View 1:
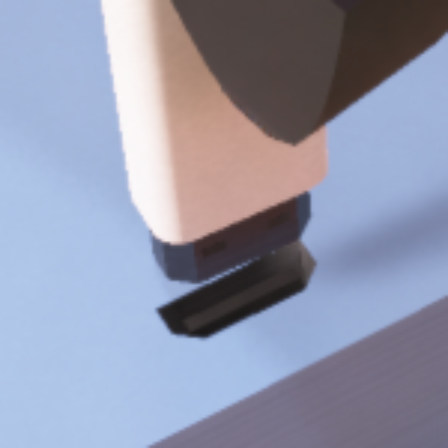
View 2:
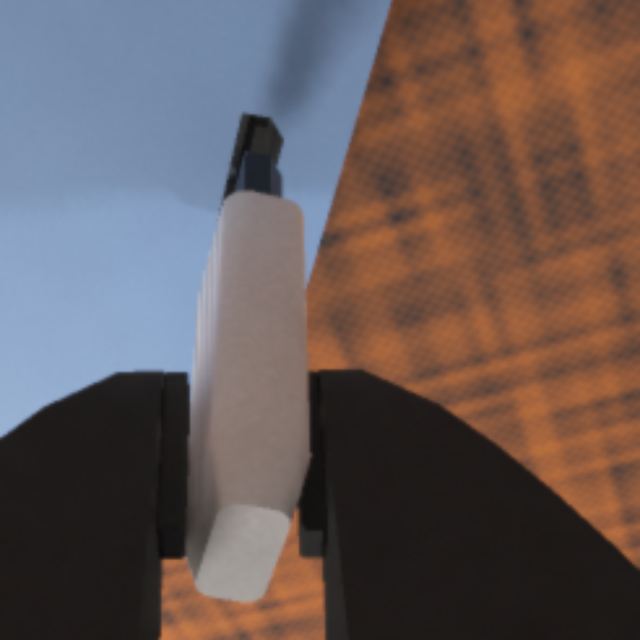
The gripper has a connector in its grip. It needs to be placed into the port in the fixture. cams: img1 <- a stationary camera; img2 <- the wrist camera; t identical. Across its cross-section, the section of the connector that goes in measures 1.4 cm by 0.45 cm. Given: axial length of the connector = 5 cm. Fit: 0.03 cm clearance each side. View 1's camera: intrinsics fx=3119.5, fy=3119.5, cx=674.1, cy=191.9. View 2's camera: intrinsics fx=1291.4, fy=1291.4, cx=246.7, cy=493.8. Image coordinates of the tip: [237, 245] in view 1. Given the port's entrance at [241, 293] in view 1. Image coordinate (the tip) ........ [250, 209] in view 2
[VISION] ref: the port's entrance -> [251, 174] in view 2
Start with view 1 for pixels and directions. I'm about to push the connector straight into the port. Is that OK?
Yes. It's lined up and straight, so push it straight in.
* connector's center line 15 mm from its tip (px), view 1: [226, 139]
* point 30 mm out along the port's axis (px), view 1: [217, 89]
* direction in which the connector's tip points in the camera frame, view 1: [-0.05, 0.60, 0.80]
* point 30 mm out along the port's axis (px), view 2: [252, 347]
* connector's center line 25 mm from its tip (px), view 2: [246, 357]
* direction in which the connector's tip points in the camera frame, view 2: [0.02, -0.71, 0.70]
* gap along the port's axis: 7.2 mm
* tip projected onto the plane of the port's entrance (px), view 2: [250, 172]
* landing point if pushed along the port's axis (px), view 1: [243, 291]
